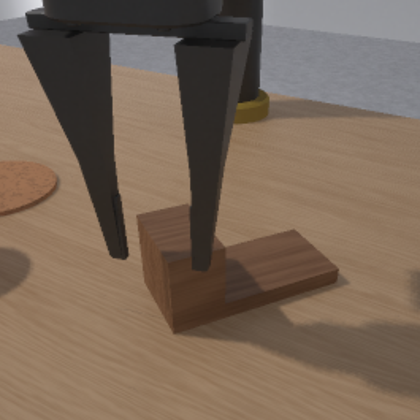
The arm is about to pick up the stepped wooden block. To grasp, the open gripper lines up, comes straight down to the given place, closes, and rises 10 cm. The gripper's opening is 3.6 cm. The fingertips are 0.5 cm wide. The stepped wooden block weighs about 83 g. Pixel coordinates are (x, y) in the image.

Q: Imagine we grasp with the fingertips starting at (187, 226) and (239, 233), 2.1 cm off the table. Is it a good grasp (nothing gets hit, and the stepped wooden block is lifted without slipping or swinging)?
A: No.
